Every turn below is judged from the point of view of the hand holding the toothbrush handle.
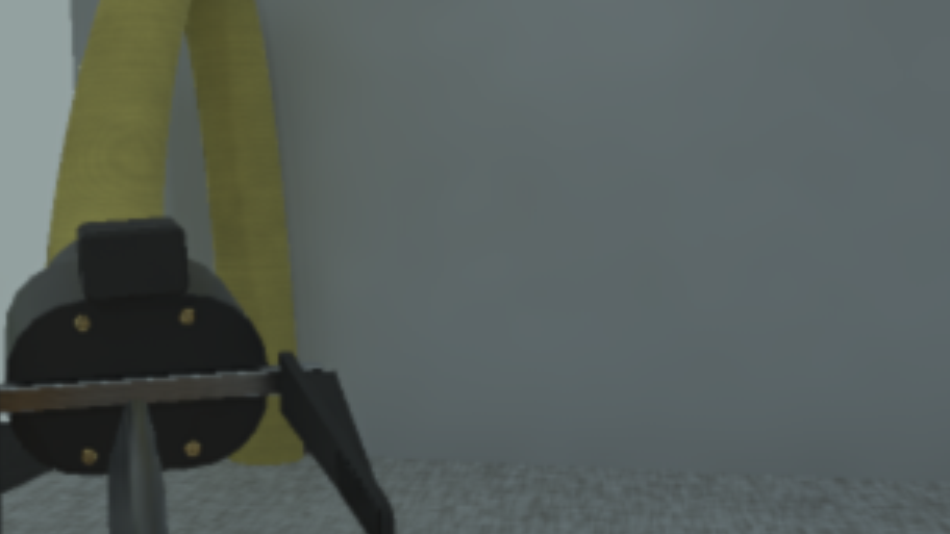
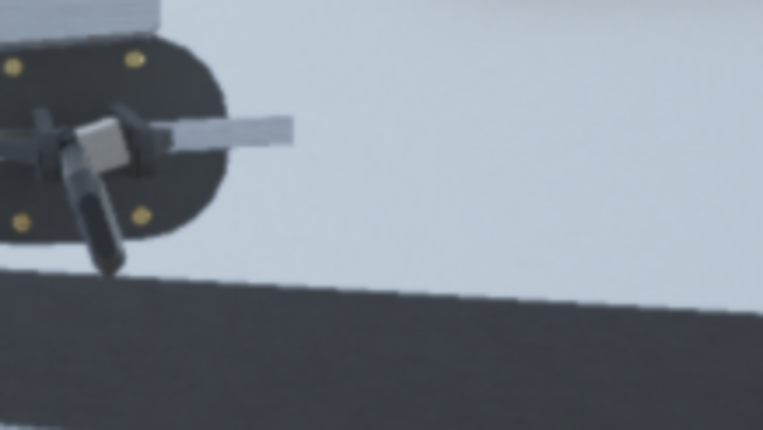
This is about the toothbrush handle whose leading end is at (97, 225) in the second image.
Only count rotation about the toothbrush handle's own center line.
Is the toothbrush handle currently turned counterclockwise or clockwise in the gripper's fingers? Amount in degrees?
16.2° clockwise
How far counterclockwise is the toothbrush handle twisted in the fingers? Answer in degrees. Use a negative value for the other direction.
-16.2
